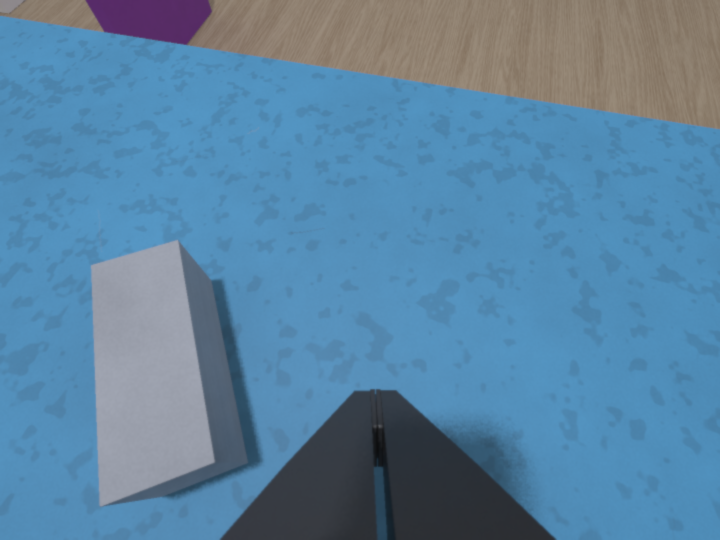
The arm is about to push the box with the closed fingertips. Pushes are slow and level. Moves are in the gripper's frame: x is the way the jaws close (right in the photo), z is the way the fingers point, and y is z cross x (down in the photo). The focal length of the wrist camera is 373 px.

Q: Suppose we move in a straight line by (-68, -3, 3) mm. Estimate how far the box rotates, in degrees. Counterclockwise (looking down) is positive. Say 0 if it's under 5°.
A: -42

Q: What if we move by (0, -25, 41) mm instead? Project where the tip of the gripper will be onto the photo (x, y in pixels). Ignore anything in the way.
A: (371, 287)

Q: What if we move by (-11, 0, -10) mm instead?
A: (338, 431)

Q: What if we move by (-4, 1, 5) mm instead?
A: (362, 399)

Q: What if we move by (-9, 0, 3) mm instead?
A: (348, 400)
